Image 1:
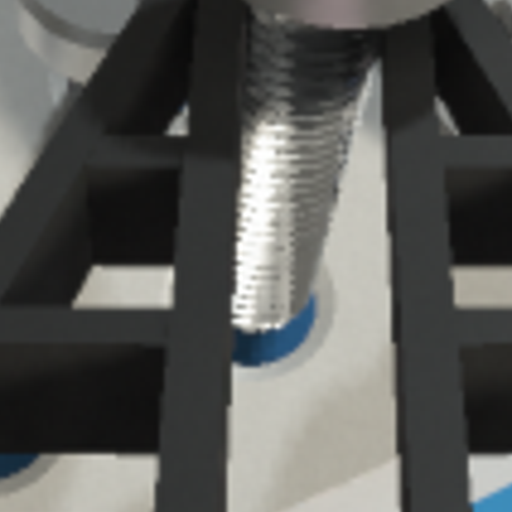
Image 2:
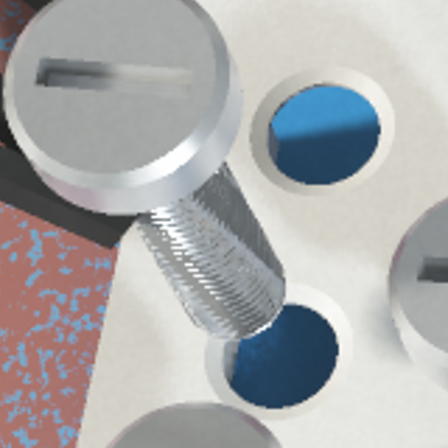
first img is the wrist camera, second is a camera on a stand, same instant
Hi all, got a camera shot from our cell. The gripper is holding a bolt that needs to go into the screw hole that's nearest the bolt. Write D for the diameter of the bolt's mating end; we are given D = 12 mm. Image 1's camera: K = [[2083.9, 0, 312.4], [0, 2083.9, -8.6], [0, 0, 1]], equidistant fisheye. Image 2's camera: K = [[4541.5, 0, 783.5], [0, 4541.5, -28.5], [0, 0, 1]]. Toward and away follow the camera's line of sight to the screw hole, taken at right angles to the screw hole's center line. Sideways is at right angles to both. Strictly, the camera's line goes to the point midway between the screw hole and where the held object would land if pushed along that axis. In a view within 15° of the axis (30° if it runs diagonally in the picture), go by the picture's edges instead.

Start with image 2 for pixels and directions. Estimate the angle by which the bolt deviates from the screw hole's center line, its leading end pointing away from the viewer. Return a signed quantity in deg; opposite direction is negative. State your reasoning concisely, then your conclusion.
If it were straight, the bolt would be seen about 28° from end-on
It's seen about 22° from end-on
Its upper end leans 28 - 22 = 6° toward the viewer, so its leading end points away from the viewer
So: 6
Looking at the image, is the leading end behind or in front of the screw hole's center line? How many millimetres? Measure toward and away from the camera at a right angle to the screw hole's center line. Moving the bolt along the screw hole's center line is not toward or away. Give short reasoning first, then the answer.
Image 2: leading end at (236, 292), screw hole at (278, 351)
Image 1: leading end at (251, 277), screw hole at (248, 300)
Let g be the gap along the axis, d the offset away from image 2's camera, and s the offset to the right in image 2
s ≈ -1.6 mm
In image 2 it looks 8.0 mm out along the axis: 0.46 g + 0.89 d = 8.0
In image 1 it looks 2.2 mm out along the axis: 0.39 g - 0.8 d + 0.45 s = 2.2
Solving: g = 12.6 mm, d = 2.5 mm
So: 2.5 mm behind
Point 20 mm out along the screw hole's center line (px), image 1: (253, 213)
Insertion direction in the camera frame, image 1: [-0.05, 0.53, 0.85]
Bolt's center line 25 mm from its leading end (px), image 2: (193, 216)
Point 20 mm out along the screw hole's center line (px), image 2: (244, 276)
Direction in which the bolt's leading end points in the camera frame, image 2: [0.07, 0.39, 0.92]
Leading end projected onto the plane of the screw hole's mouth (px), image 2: (257, 339)
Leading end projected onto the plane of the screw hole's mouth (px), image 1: (249, 328)
